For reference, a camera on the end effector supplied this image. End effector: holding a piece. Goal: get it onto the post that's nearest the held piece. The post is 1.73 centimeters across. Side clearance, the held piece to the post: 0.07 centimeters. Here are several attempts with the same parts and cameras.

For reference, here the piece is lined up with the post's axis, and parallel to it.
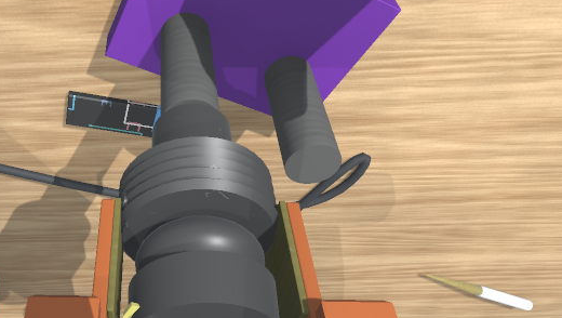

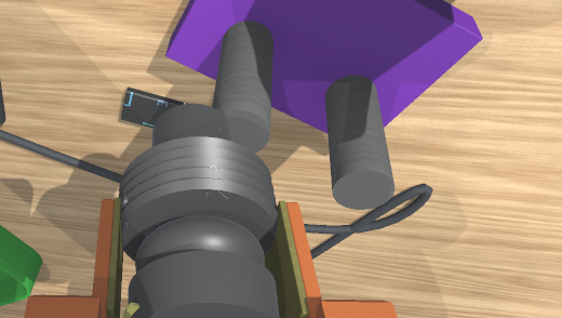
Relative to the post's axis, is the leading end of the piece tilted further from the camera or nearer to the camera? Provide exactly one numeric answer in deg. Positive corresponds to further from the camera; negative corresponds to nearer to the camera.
0.3

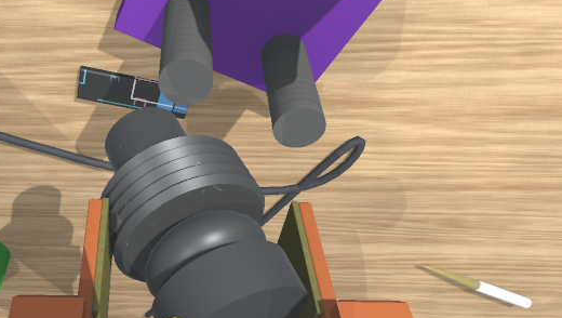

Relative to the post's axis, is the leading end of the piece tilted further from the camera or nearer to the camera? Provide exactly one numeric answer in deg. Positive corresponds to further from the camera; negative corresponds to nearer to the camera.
-0.6
